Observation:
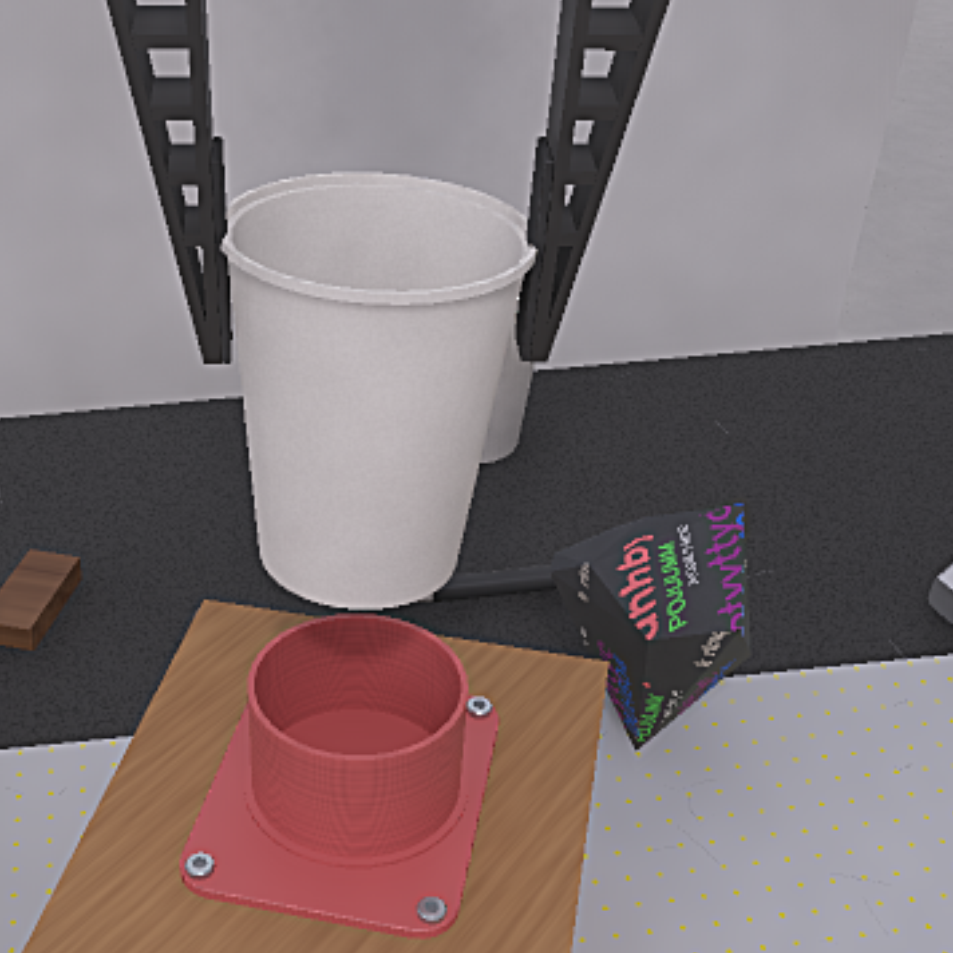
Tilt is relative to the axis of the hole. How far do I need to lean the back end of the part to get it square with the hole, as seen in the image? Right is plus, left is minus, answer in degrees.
-2.1°
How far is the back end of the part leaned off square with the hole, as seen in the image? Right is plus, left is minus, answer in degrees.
2.1°
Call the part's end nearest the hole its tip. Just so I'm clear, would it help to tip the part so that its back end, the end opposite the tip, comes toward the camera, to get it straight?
Yes
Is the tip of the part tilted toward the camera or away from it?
toward
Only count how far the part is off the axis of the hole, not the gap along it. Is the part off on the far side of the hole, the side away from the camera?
Yes
